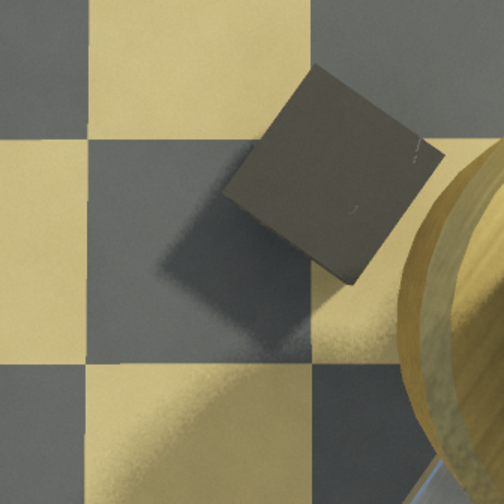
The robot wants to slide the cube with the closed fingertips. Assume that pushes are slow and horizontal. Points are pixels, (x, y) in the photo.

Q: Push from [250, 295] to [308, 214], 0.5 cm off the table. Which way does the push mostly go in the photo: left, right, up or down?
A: up

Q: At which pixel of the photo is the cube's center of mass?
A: [331, 182]

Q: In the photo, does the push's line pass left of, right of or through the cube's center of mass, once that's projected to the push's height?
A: Through it

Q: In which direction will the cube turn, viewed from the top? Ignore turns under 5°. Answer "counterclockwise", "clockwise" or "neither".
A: neither
